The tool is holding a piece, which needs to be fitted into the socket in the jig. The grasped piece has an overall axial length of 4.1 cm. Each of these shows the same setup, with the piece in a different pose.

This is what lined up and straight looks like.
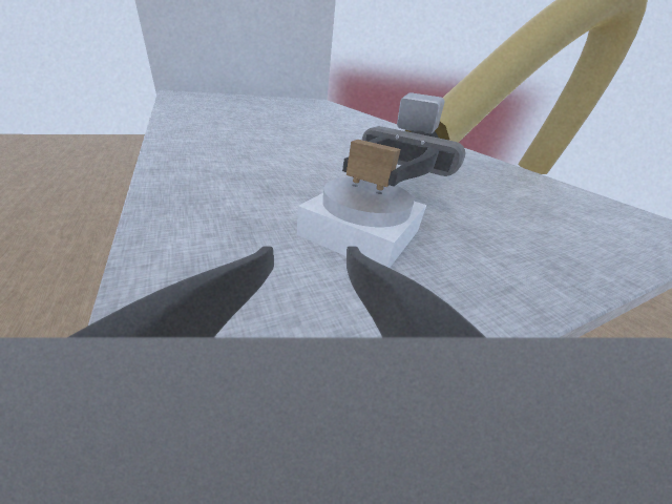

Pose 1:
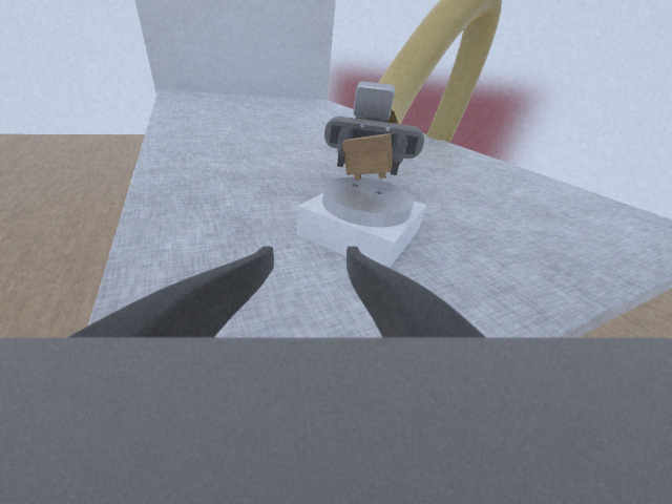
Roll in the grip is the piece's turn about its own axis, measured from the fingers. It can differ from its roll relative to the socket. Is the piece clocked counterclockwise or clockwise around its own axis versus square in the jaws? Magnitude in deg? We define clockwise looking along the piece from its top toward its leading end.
clockwise, 21°
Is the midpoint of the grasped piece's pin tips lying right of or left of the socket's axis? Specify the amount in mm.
right, 1 mm
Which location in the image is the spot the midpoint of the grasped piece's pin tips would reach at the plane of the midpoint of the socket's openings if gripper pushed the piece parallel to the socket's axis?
(368, 187)

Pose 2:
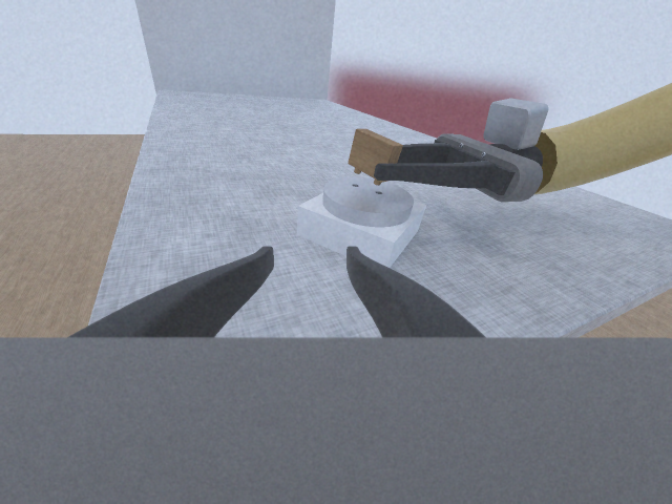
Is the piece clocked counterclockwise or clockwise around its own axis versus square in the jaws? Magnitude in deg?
counterclockwise, 26°
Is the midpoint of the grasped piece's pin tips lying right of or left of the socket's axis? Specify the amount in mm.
left, 2 mm
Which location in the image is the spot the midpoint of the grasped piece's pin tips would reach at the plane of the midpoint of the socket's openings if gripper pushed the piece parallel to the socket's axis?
(364, 190)

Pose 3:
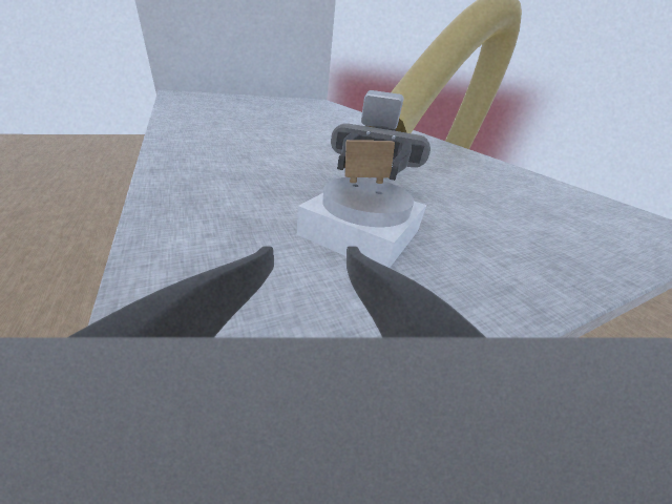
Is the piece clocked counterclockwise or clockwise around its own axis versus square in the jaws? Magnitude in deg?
counterclockwise, 12°
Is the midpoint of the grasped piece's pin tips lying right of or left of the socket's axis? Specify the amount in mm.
left, 2 mm
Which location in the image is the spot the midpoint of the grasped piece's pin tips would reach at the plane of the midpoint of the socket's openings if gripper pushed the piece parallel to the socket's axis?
(365, 188)

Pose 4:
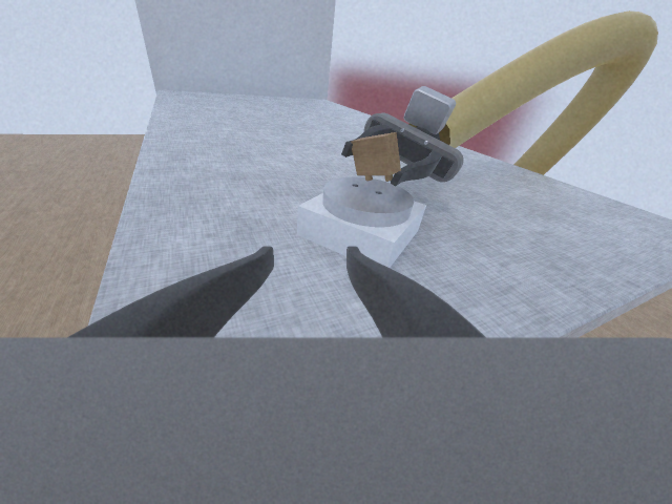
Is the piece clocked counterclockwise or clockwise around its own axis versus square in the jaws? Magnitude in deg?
clockwise, 19°
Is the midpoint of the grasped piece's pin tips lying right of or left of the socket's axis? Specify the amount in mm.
right, 10 mm
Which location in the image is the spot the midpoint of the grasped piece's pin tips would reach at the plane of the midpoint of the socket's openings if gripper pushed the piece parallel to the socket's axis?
(376, 193)

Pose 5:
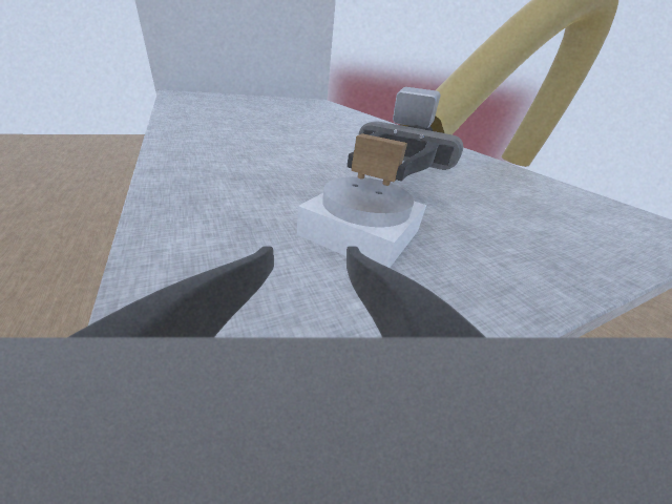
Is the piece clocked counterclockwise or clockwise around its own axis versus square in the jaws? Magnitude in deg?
0°
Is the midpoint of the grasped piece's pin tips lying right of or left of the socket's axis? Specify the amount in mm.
right, 5 mm
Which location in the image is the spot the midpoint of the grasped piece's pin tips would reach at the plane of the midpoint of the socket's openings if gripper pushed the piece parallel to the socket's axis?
(371, 190)

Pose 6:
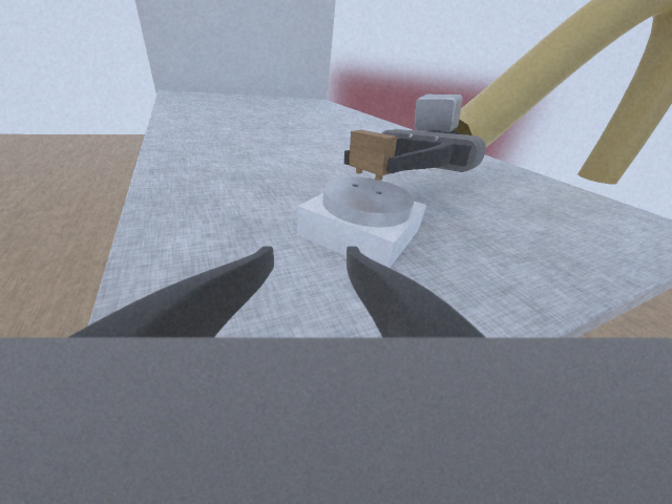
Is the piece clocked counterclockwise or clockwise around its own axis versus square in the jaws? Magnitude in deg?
clockwise, 8°
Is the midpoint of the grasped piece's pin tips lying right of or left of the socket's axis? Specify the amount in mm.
left, 1 mm
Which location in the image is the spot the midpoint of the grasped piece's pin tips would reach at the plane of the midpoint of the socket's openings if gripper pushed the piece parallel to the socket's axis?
(366, 188)

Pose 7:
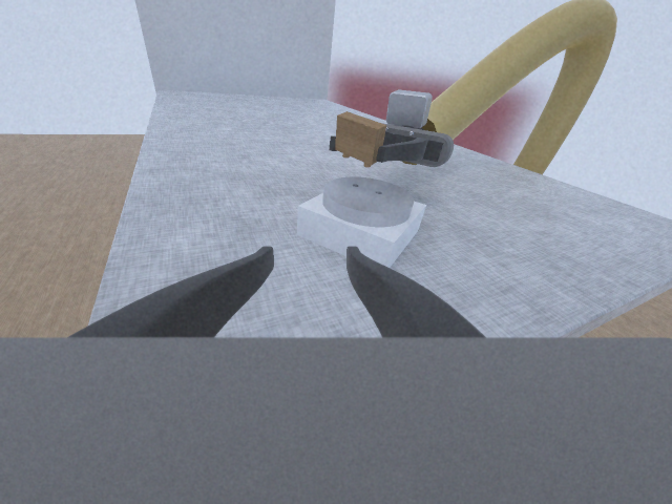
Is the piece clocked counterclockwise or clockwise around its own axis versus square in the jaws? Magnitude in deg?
clockwise, 9°
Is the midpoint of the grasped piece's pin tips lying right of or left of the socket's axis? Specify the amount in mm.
left, 16 mm
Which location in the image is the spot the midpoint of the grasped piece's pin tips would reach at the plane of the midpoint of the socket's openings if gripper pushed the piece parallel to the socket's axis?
(352, 184)
